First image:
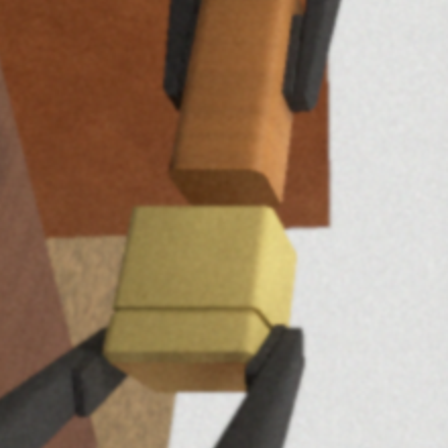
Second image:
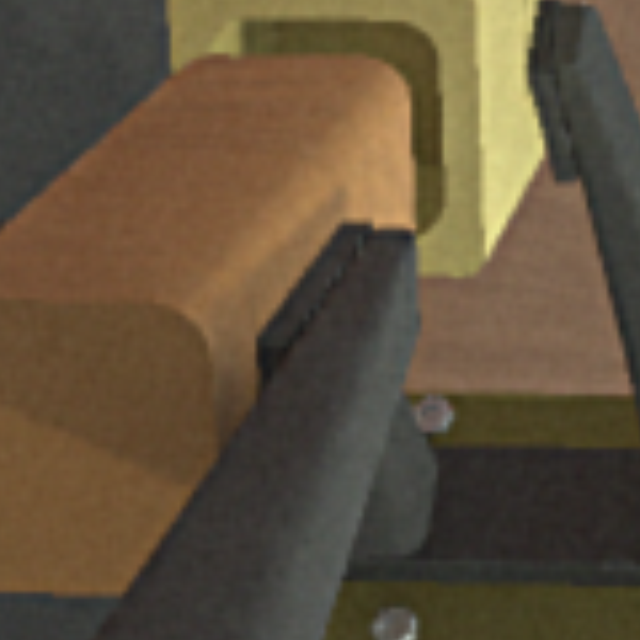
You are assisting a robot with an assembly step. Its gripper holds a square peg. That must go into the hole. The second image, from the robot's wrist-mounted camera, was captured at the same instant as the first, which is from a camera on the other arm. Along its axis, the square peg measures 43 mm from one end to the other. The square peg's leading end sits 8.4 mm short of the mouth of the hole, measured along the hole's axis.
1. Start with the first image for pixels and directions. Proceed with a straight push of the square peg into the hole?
Yes. It's lined up and straight, so guide it straight in.
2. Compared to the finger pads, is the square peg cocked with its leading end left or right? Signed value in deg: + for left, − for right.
0.0
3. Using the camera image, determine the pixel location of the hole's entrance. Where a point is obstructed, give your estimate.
(220, 233)
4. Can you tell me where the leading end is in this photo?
(226, 190)
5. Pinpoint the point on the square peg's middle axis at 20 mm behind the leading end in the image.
(241, 95)
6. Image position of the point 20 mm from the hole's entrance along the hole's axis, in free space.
(235, 134)
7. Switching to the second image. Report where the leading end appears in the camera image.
(293, 169)
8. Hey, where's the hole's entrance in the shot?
(328, 129)
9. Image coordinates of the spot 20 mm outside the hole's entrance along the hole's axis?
(244, 229)
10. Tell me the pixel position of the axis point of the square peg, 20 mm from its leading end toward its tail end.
(201, 279)
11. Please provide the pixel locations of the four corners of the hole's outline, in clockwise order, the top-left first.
(207, 17), (438, 21), (446, 240), (220, 236)
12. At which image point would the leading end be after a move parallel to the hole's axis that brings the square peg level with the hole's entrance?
(326, 130)
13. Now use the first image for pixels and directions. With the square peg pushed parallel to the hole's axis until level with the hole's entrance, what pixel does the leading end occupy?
(219, 233)
